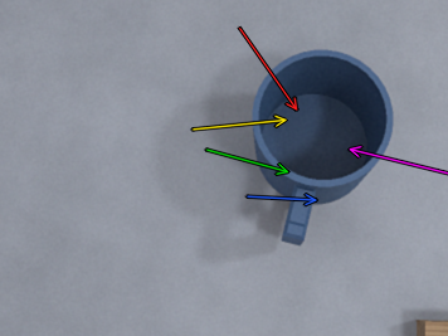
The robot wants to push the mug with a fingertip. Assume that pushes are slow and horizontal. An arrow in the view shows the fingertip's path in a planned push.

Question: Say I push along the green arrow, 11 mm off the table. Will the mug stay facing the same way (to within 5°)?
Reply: No
